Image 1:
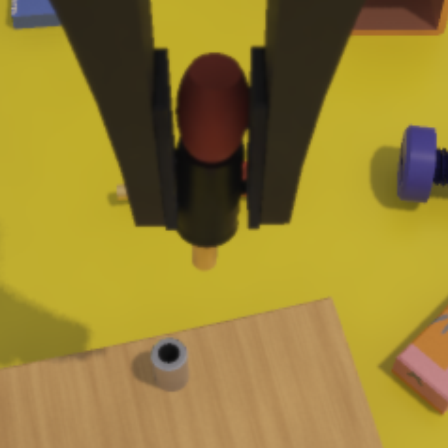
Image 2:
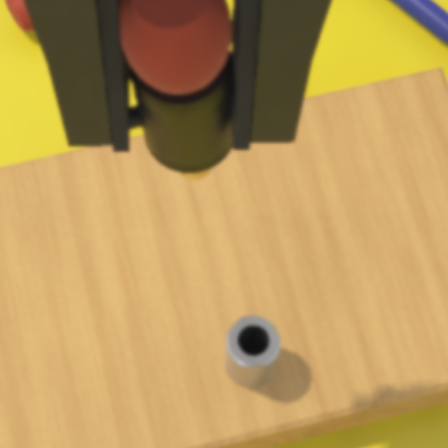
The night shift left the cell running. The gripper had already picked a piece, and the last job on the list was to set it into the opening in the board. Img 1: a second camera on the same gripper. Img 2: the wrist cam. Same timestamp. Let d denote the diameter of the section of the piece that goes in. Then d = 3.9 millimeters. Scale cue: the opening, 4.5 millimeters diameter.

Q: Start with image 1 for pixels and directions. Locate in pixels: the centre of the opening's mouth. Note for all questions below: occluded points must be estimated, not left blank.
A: x=168, y=353
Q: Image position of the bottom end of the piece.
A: x=204, y=261
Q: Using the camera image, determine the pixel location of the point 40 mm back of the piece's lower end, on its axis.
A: x=214, y=85
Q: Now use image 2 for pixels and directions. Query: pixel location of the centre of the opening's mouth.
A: x=253, y=340
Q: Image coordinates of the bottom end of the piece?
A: x=195, y=163
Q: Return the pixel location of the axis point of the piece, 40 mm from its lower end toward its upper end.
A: x=172, y=5
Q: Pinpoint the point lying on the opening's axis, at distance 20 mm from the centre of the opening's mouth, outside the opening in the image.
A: x=259, y=296
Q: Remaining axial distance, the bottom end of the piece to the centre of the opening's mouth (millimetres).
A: 48 mm
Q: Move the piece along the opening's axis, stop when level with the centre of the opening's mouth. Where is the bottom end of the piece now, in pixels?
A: x=194, y=297
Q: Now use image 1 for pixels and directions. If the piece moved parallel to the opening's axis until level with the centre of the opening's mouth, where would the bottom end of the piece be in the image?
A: x=208, y=380
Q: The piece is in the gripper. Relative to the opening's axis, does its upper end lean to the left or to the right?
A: right
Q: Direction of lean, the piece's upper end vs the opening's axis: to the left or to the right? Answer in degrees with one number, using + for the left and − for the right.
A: -3.1
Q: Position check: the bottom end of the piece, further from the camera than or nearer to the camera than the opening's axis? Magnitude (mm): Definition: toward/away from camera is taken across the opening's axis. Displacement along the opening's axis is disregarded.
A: nearer, 7 mm
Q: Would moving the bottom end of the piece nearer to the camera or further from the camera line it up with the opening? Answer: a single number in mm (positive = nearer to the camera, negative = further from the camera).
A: -7
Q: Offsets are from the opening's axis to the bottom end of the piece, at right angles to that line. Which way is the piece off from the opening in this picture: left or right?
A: right
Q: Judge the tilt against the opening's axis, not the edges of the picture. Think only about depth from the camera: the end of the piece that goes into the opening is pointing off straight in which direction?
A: Toward the camera
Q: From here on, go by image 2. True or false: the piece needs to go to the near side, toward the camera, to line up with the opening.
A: True
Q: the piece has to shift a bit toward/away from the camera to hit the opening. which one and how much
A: toward, 5 mm
